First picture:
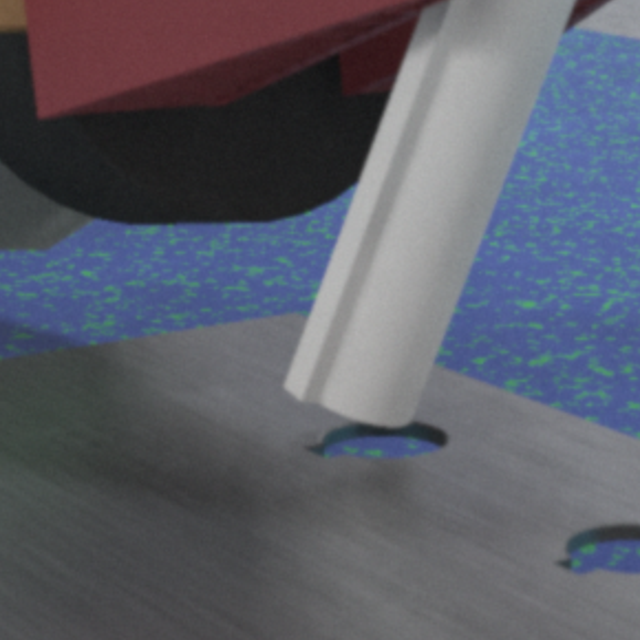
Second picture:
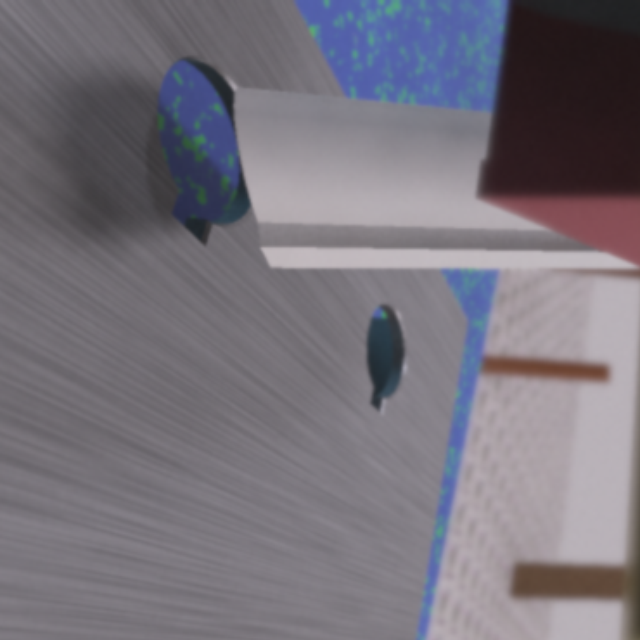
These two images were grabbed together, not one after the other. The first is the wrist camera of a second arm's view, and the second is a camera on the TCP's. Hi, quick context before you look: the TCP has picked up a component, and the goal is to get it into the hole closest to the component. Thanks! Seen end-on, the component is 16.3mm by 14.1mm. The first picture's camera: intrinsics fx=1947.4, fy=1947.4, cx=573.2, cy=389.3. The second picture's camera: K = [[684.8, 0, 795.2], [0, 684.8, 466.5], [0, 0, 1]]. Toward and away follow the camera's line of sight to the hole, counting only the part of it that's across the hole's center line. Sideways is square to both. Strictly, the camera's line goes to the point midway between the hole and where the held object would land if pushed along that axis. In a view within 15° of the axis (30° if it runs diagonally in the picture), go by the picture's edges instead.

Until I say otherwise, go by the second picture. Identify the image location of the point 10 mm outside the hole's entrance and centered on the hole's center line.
[327, 158]

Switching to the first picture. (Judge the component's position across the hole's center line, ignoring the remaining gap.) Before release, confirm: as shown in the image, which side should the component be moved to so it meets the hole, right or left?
Right

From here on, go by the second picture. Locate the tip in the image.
[257, 170]

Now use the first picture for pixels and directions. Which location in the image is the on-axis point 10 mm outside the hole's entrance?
[384, 356]

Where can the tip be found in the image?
[354, 399]

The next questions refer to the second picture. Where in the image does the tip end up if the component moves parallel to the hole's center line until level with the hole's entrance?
[198, 163]

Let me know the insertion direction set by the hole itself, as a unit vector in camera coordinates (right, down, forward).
[-0.98, -0.05, -0.17]

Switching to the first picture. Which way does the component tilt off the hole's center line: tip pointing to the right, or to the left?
left

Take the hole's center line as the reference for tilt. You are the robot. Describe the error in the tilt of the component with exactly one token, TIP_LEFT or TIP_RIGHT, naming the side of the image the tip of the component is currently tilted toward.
TIP_LEFT

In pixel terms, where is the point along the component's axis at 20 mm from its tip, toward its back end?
[414, 243]

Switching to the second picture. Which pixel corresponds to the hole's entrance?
[216, 145]

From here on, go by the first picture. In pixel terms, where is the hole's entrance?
[384, 437]

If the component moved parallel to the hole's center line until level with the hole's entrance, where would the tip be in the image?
[354, 440]

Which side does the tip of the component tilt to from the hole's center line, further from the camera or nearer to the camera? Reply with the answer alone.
further

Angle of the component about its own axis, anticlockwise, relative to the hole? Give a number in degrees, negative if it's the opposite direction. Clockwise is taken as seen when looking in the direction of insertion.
3
